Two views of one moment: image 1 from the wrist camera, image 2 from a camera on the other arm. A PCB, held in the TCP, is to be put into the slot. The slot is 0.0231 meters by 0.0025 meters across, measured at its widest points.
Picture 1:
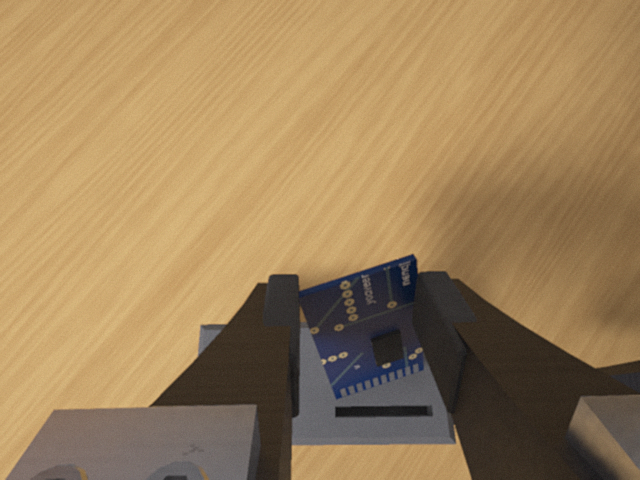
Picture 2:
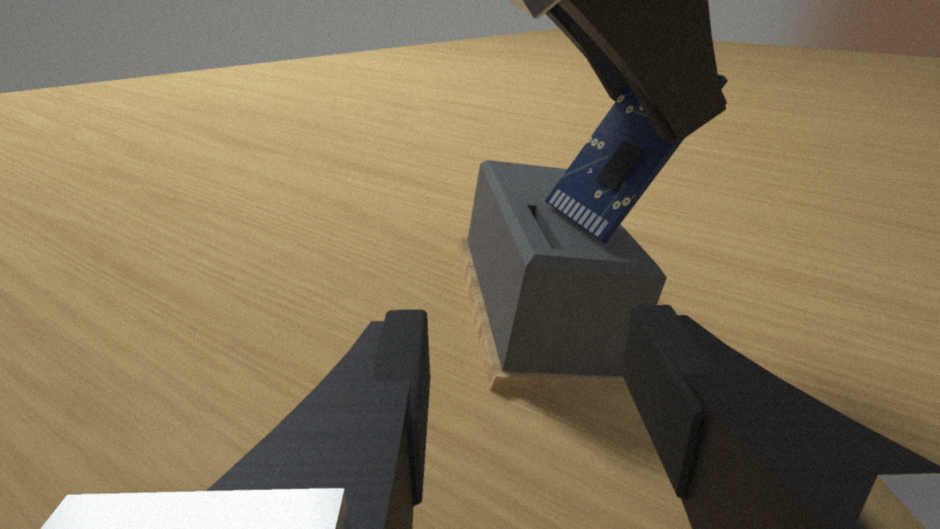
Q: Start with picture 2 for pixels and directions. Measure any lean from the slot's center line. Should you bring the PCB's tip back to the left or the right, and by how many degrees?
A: The right, 22°

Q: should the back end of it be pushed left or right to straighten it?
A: left

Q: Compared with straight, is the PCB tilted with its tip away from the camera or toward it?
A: It's tilted with its tip toward the camera.

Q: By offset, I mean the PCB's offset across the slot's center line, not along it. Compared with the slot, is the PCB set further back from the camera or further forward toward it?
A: Further back

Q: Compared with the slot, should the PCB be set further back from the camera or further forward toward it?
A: Further forward

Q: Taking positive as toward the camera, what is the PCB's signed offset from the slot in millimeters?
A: -2.9 mm

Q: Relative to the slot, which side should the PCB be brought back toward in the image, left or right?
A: Left

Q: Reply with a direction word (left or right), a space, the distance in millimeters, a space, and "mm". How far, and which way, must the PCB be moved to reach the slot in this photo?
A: left 5.9 mm

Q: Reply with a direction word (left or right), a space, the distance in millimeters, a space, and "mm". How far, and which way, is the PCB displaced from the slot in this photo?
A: right 5.9 mm
